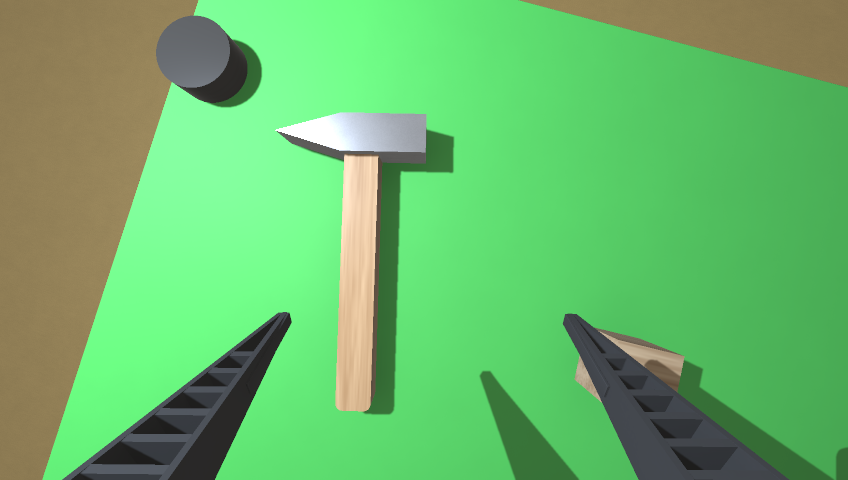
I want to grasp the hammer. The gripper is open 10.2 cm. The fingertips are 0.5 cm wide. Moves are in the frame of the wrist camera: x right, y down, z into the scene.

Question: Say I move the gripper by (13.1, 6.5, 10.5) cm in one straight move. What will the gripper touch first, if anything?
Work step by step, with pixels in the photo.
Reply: Path of the gripper's tip: (426, 317) to (610, 372)
Height above the table: 11.5 cm to 0.6 cm
After 12.3 cm, a finger hits the wooden cube at (663, 365).
Answer: The wooden cube

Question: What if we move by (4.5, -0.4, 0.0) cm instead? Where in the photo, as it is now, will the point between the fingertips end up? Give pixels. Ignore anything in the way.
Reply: (547, 308)

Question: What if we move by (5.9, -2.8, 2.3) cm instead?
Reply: (558, 241)
